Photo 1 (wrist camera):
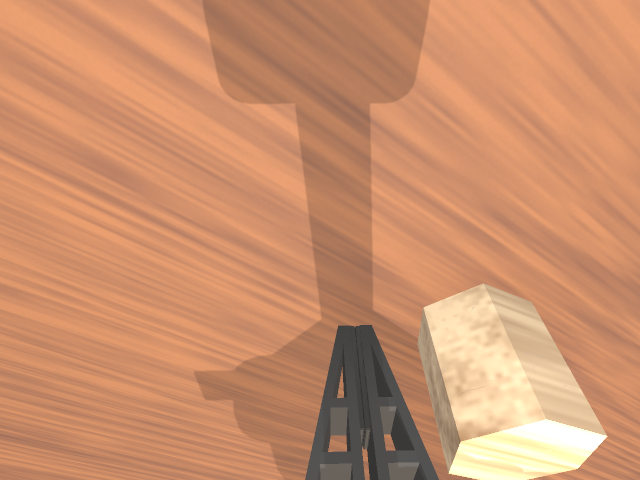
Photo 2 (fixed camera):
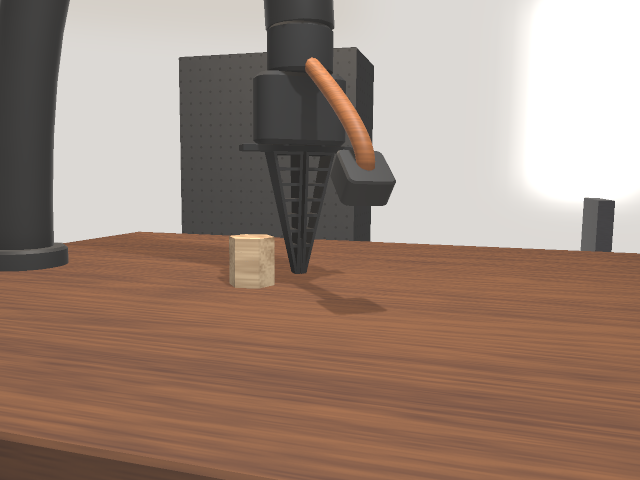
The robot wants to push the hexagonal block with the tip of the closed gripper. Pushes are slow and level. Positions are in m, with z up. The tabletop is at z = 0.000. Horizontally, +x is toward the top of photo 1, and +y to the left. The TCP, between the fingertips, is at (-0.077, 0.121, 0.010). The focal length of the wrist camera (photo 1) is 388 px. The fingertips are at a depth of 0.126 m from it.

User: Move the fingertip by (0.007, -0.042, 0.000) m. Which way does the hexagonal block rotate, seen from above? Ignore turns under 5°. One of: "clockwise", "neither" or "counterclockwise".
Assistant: clockwise
